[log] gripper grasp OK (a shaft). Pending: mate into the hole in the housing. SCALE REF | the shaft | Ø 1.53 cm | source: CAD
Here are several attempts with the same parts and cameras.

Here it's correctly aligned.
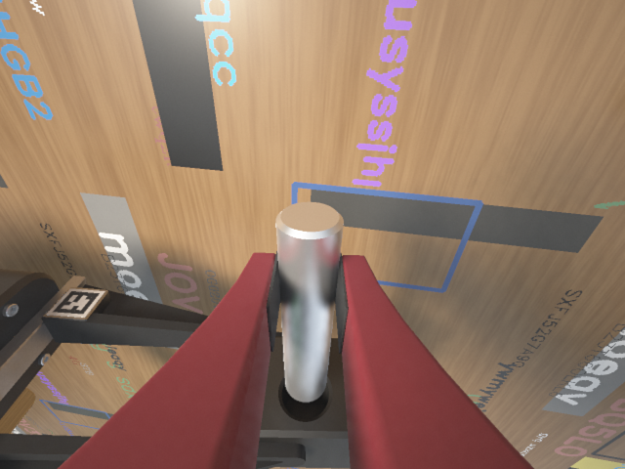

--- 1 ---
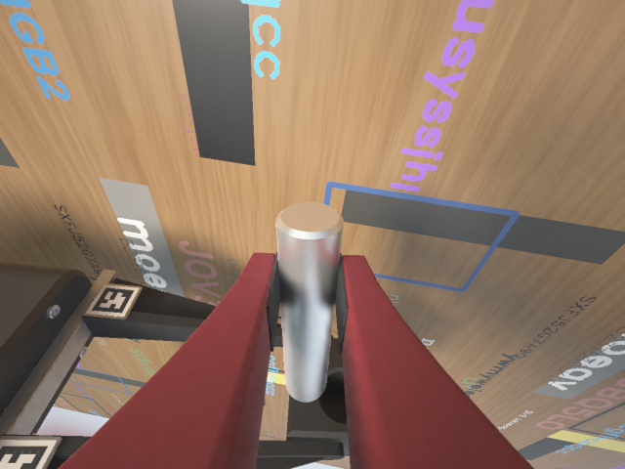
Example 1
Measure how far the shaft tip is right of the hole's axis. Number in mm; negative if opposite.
-15.1

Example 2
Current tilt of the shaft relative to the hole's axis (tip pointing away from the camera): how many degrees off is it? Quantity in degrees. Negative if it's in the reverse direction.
-6

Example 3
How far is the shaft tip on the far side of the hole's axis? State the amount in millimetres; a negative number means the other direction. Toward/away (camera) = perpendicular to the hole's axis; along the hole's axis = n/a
-6.1

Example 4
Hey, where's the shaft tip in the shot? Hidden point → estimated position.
(305, 381)

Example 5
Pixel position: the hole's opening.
(343, 393)

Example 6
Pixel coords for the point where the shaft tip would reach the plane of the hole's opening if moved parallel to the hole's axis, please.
(303, 394)

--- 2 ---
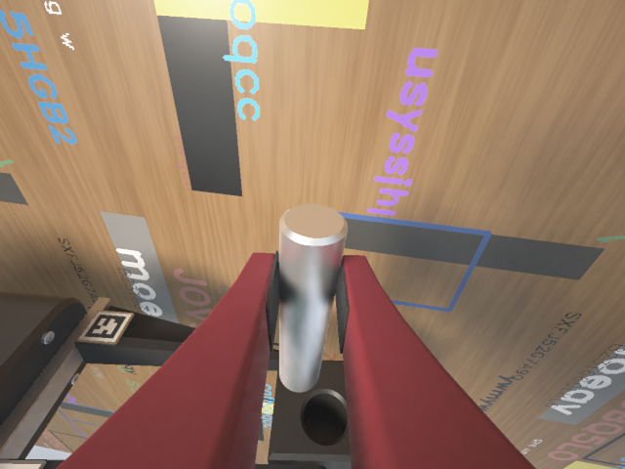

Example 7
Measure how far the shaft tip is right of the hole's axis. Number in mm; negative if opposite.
-12.0

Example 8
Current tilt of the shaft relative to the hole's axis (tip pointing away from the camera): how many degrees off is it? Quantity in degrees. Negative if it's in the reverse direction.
2

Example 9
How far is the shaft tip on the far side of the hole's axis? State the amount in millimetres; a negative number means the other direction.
4.6

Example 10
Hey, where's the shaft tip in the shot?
(299, 372)

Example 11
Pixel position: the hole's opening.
(325, 415)

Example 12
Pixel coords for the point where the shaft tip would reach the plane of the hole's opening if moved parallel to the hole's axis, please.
(298, 399)

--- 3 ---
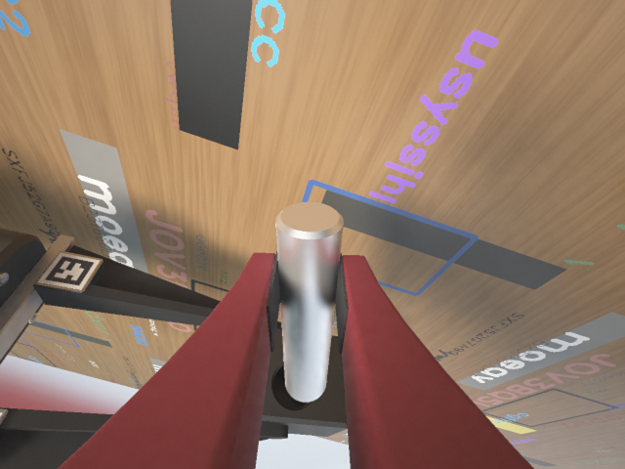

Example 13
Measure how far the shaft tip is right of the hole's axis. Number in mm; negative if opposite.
-0.6

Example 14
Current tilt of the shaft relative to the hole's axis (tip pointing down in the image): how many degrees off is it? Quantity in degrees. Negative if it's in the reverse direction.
13

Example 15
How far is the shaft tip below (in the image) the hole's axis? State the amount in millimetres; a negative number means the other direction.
5.1

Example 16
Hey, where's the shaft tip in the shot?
(305, 381)

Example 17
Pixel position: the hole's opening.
(294, 383)

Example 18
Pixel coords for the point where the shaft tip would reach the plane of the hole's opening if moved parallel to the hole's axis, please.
(293, 395)
